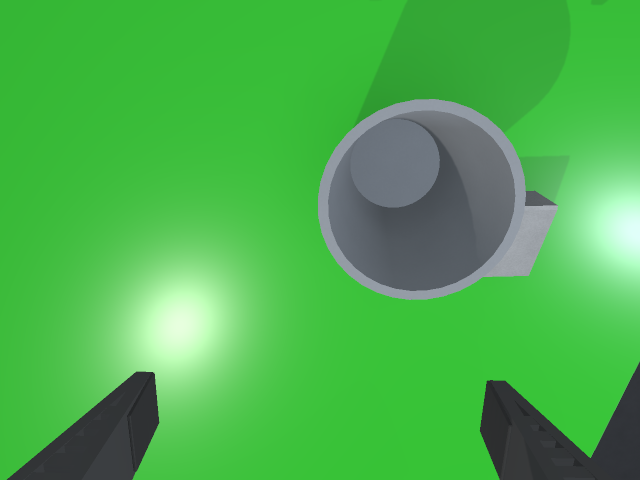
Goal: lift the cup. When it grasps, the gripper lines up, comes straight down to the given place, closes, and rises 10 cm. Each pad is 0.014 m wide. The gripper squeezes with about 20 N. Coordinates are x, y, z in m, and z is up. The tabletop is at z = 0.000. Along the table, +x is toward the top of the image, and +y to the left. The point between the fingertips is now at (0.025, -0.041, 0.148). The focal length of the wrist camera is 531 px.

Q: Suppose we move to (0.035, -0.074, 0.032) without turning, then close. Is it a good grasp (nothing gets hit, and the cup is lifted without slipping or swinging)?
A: Yes

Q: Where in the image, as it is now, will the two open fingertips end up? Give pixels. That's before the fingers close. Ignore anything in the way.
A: (313, 216) and (488, 220)
